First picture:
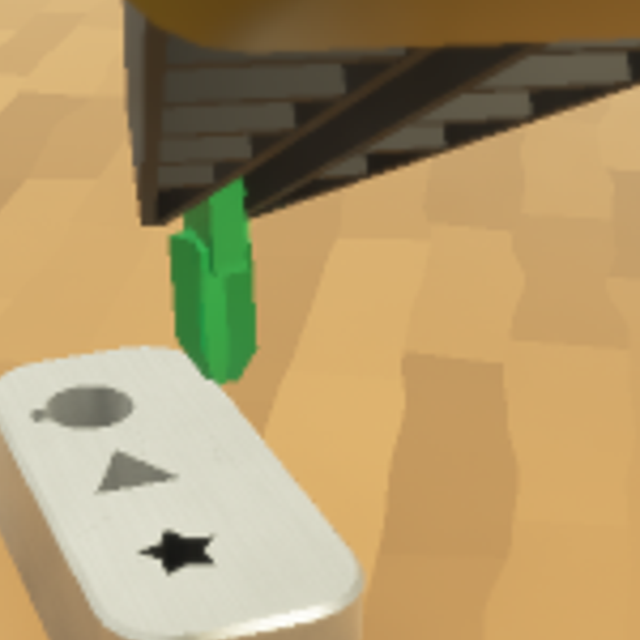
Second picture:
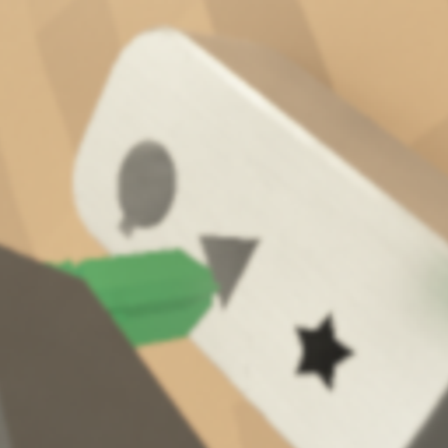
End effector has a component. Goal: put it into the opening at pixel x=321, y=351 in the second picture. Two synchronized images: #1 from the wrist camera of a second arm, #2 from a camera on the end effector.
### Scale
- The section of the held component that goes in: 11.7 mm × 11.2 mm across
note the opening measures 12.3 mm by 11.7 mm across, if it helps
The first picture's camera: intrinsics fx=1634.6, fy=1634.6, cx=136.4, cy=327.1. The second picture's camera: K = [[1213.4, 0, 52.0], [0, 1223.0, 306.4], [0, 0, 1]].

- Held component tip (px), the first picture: [222, 377]
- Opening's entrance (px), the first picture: [179, 551]
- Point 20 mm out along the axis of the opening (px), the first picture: [178, 431]
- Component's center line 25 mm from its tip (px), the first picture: [212, 221]
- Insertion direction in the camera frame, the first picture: [0.02, 0.90, 0.44]
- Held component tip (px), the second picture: [207, 287]
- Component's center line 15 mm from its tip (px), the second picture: [124, 300]
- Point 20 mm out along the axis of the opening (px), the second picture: [226, 356]
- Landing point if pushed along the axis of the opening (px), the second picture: [327, 287]
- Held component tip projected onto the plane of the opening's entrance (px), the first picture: [222, 524]
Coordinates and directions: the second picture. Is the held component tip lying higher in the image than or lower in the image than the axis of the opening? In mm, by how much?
Higher, 9 mm
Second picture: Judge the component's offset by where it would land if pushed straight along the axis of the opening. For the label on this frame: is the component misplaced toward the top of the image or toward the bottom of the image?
Top
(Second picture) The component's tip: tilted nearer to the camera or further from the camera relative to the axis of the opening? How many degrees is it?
Further, 0.1°
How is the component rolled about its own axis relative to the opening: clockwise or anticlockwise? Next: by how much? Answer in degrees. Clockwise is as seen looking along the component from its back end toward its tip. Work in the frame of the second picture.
Clockwise, 0.9°
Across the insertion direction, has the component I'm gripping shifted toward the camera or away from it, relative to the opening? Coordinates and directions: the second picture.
It has shifted toward the camera.
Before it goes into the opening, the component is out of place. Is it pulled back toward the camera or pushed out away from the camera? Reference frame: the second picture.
Pulled back
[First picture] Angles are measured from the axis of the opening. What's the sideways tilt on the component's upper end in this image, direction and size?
Left, 3.1°
